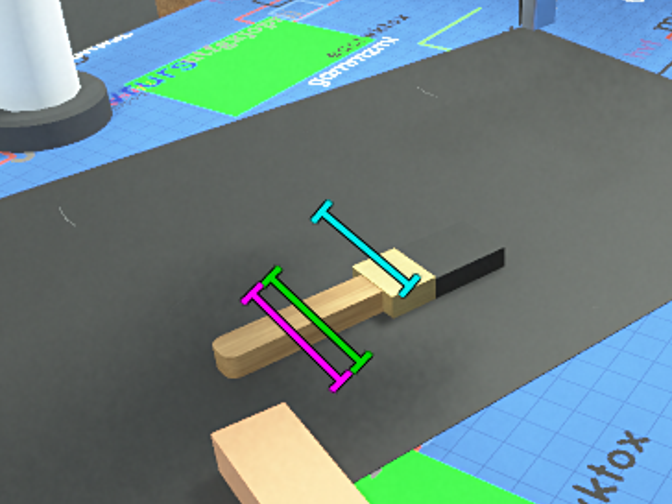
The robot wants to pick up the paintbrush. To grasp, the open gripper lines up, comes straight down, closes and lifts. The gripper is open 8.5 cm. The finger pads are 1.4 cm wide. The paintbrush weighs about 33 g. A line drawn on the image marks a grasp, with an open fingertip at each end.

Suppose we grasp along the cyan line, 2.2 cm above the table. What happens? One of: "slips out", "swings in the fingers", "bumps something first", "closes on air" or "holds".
closes on air
